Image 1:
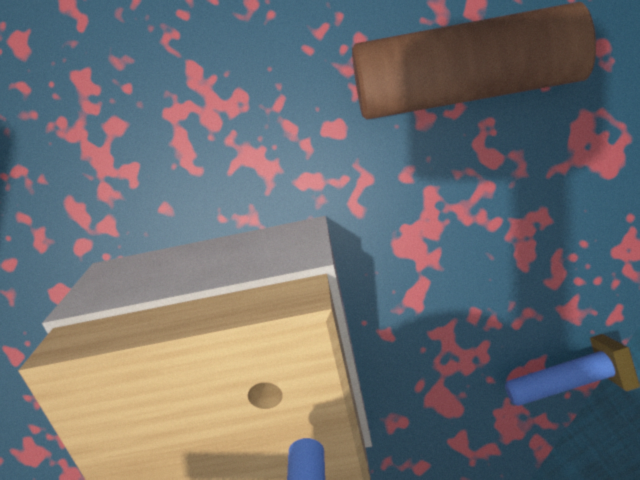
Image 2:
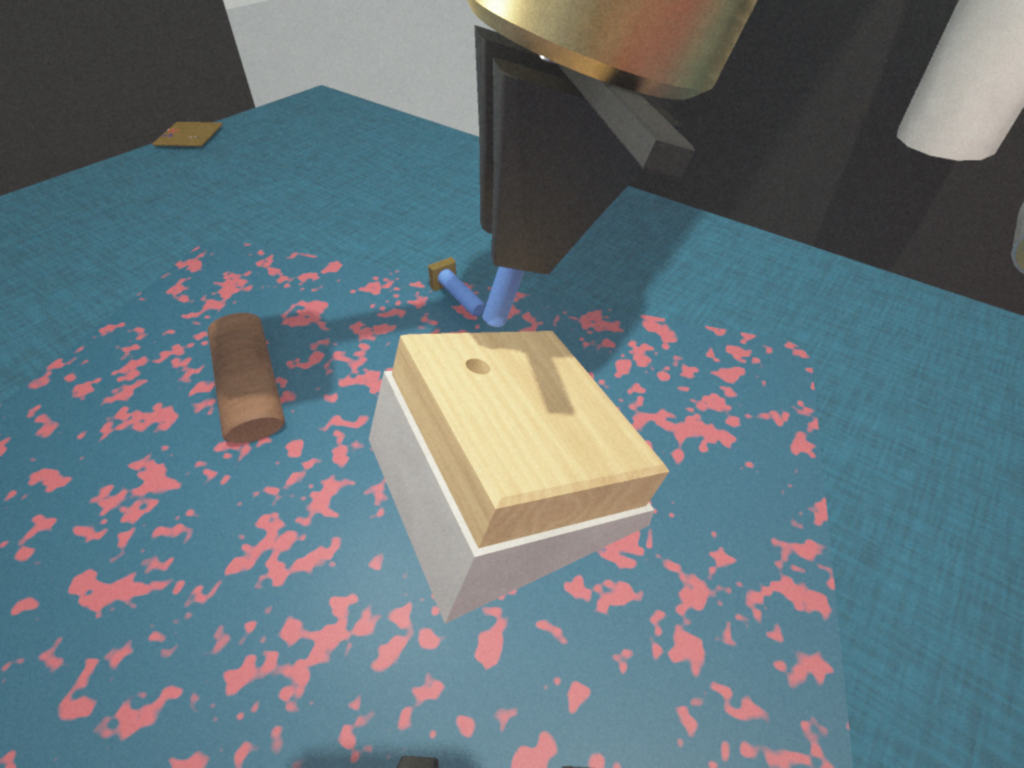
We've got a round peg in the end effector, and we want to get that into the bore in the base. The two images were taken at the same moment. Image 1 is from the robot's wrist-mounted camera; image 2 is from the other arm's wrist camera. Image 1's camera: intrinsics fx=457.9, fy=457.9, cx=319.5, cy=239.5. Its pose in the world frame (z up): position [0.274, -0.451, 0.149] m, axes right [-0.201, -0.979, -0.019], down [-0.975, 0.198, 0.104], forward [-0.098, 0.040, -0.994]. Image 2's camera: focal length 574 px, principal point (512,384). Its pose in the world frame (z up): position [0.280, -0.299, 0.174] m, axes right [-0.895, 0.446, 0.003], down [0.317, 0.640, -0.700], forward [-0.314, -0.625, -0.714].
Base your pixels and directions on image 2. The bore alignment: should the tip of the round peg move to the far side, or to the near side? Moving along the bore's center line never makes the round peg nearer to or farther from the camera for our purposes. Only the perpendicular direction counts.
near side
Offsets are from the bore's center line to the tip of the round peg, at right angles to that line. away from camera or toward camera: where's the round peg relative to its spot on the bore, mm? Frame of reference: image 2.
away from camera, 11 mm
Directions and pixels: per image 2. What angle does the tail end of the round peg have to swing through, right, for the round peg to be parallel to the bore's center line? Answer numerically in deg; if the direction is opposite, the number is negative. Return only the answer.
0
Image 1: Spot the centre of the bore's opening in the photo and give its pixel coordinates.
(265,395)
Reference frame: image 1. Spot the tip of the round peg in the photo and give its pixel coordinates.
(306,447)
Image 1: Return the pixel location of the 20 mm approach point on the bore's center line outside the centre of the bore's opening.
(259,467)
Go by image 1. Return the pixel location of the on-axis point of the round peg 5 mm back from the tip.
(306,466)
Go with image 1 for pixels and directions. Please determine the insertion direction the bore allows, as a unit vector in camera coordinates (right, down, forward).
[-0.05, -0.42, 0.91]
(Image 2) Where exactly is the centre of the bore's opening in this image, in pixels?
(478,366)
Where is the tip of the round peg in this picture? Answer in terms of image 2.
(493,321)
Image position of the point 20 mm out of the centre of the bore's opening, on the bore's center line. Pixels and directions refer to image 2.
(494,315)
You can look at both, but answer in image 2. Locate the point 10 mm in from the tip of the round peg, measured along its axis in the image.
(502,296)
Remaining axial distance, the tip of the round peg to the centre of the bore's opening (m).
0.012 m
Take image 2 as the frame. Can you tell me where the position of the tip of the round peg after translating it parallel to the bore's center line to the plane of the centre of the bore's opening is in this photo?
(483,349)
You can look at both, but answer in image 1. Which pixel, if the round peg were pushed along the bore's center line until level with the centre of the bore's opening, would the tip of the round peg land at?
(305,408)
